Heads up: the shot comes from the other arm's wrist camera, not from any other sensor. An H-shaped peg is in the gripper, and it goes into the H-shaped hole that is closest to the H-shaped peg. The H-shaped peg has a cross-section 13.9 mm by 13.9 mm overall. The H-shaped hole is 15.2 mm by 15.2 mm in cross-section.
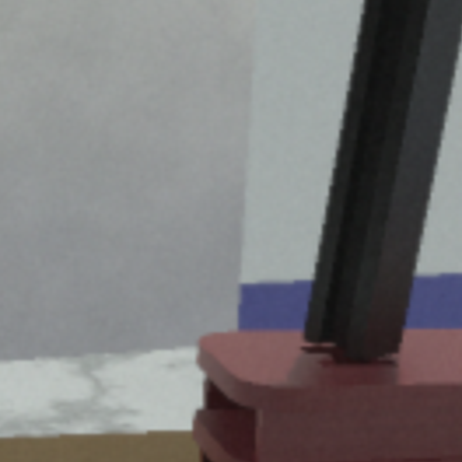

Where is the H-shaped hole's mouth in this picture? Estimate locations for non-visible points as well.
(348, 355)
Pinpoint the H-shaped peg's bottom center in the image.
(351, 346)
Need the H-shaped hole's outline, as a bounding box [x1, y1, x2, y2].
[302, 345, 394, 366]
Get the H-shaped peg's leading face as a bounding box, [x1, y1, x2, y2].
[303, 332, 398, 360]
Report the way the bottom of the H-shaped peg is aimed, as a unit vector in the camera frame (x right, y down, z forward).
[-0.19, 0.96, 0.22]
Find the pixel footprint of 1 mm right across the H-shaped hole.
5.2
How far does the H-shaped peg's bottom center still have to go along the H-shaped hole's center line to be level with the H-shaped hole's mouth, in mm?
1.6 mm
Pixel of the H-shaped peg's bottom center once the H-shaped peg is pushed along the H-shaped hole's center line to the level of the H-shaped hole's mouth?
(350, 354)
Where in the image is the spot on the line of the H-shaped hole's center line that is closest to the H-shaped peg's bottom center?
(348, 348)
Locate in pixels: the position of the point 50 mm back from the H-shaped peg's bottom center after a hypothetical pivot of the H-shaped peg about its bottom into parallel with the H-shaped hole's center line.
(370, 88)
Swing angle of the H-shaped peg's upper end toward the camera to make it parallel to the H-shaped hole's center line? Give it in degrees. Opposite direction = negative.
-2
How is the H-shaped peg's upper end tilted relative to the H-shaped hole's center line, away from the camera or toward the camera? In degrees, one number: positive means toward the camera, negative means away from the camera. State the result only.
2
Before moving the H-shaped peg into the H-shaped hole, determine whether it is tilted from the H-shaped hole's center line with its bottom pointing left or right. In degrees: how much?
left, 6 degrees
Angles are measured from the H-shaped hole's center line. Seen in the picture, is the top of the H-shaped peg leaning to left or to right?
right
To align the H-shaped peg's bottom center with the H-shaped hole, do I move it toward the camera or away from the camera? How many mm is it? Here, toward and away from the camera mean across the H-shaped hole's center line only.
Hard to tell from this view: probably between 11.0 mm toward and 2.0 mm away. A closer look or another angle would help.
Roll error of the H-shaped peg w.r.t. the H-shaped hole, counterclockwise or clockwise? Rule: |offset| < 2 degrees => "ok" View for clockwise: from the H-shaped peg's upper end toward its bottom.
counterclockwise
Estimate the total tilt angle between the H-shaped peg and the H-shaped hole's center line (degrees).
7 degrees
